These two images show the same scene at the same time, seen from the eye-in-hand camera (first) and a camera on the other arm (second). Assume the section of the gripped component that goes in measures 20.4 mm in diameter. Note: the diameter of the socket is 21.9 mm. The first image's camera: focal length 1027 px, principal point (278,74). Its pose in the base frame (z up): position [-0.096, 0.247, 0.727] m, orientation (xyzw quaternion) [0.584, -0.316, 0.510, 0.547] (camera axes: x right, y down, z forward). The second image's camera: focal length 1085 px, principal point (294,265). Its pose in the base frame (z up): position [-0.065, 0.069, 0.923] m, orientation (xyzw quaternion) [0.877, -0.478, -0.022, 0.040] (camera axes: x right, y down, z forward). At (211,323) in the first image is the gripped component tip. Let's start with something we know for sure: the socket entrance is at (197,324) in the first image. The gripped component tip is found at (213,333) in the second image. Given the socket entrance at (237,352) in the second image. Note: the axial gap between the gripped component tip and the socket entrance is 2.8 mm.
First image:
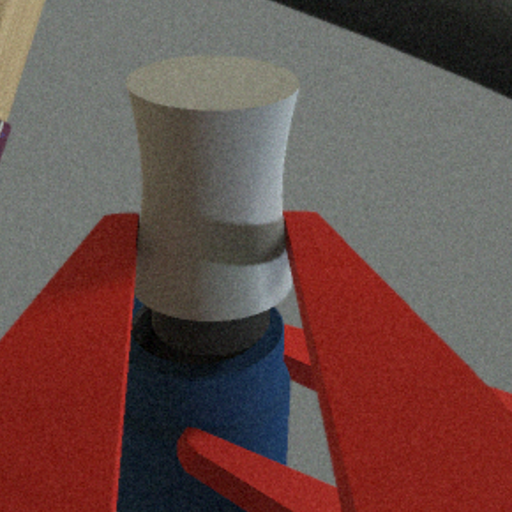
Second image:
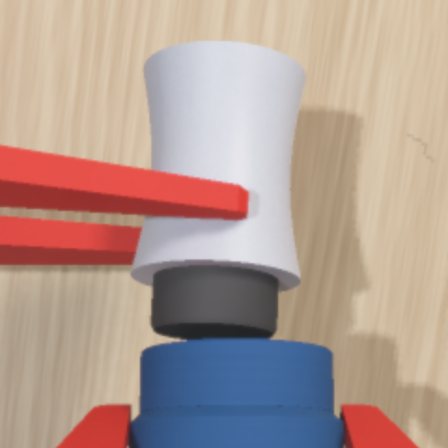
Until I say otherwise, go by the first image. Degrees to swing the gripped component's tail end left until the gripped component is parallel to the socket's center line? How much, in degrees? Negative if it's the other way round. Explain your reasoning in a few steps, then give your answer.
Tip at (211,323)
30 mm back along its center line: (212,163)
If it were straight, that would be at (213,165)
The difference has a component of 1.2 px left
At about 6.12 px/mm, that's 1.2 / 6.12 = 0.2 mm
Its tail end leans asin(0.2 / 30) = 0° that way
Answer: 0
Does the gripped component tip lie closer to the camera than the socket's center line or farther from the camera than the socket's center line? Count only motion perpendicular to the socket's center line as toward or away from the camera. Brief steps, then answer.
The first image: tip at (211,323), socket at (197,324)
The second image: tip at (213,333), socket at (237,352)
Let g be the gap along the axis, d the offset away from the first image's camera, and s the offset to the right in the first image
s ≈ 2.4 mm
In the first image it looks 0.2 mm out along the axis: 0.83 g + 0.55 d = 0.2
In the second image it looks -3.8 mm across the axis (right is positive): 1.0 d = -3.8
Solving: g = 2.8 mm, d = -3.8 mm
Answer: closer
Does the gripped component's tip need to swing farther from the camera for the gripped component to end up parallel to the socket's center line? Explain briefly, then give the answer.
Tip at (211,323)
30 mm back along its center line: (212,163)
If it were straight, that would be at (213,165)
The difference has a component of 2.6 px farther from the camera
At about 2.59 px/mm, that's 2.6 / 2.59 = 1.0 mm
Its tail end leans asin(1.0 / 30) = 2° that way, so its tip points closer to the camera
Answer: yes
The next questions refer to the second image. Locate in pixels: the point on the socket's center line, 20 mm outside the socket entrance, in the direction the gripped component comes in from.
(237,232)
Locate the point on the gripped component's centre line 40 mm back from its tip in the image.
(223,98)
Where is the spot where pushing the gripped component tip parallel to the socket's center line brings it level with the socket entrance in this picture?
(213,350)
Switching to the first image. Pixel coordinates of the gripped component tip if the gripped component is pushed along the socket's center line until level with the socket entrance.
(210,337)
